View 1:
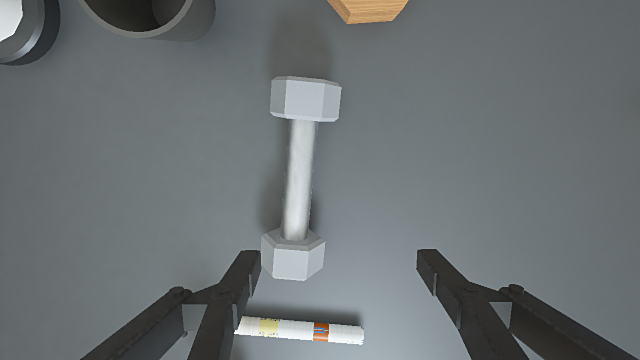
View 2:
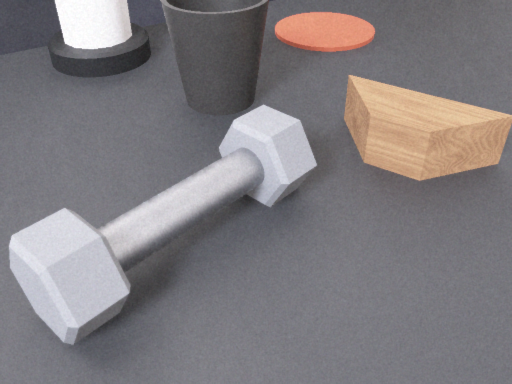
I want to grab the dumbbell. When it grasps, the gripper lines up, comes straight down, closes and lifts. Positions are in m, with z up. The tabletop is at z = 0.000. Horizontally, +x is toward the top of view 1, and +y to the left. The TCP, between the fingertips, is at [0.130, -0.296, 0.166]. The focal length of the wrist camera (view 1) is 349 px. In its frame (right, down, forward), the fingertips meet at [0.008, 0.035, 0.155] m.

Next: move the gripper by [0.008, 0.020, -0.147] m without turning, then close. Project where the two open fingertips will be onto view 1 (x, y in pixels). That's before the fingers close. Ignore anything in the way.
[263, 177] and [345, 177]

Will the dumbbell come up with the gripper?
Yes.
